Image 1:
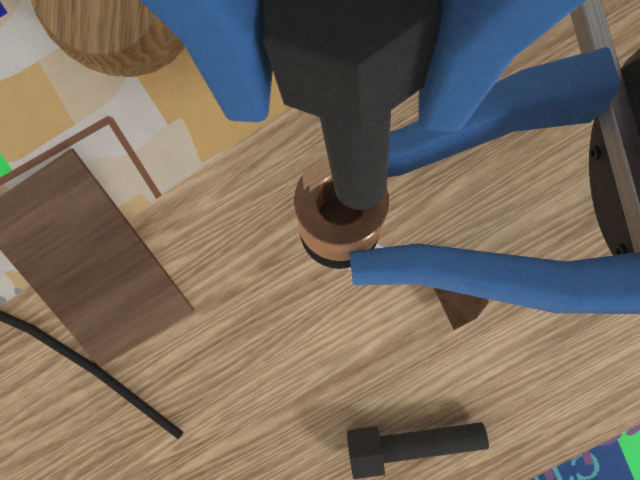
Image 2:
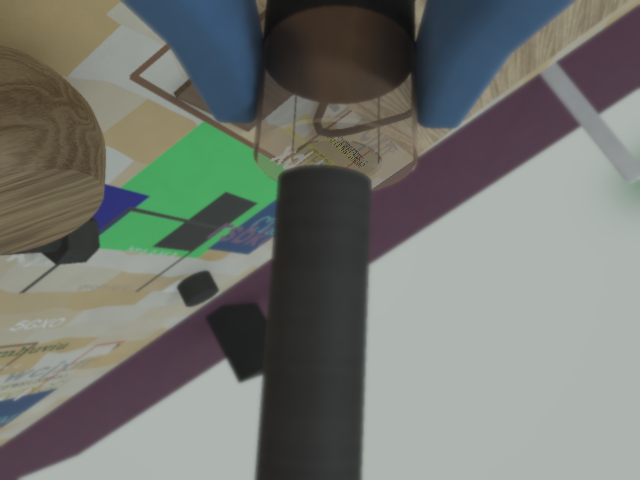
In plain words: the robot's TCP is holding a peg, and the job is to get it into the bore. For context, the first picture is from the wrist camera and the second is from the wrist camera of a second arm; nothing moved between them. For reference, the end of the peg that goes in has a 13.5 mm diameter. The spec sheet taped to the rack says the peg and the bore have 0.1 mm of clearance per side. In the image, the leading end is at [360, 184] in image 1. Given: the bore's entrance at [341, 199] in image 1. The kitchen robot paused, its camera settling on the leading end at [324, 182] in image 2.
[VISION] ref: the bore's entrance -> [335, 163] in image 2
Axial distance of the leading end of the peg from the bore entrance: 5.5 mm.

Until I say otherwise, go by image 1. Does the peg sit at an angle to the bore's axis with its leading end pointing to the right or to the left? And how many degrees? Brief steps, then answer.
Leading end at [360, 184]
50 mm back along its center line: [352, 76]
If it were straight, that would be at [378, 78]
The difference has a component of 25.7 px to the left
At about 6.02 px/mm, that's 25.7 / 6.02 = 4.3 mm
Its back end leans asin(4.3 / 50) = 5° that way, so its leading end points to the right
So: Right, 5 degrees
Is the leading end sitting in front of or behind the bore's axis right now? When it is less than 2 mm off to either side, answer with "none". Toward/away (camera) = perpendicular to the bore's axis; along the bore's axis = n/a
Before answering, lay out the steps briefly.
Image 1: leading end at [360, 184], bore at [341, 199]
Image 2: leading end at [324, 182], bore at [335, 163]
Let g be the gap along the axis, d the offset away from image 1's camera, and s the offset to the right in image 1
s ≈ 4.5 mm
In image 1 it looks 4.0 mm out along the axis: 0.33 g + 0.94 d - 0.05 s = 4.0
In image 2 it looks 2.7 mm out along the axis: 0.89 g - 0.1 d - 0.43 s = 2.7
Solving: g = 5.5 mm, d = 2.6 mm
So: Behind
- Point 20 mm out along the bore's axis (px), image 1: [343, 170]
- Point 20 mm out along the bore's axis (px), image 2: [331, 288]
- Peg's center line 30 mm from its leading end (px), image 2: [312, 399]
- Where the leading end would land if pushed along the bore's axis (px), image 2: [326, 148]
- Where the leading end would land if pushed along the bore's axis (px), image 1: [359, 192]
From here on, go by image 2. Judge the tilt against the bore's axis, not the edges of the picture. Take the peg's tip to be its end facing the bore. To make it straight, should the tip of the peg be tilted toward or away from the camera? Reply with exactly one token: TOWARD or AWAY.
AWAY
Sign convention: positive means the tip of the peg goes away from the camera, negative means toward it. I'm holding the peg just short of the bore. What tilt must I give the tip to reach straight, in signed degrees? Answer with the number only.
5
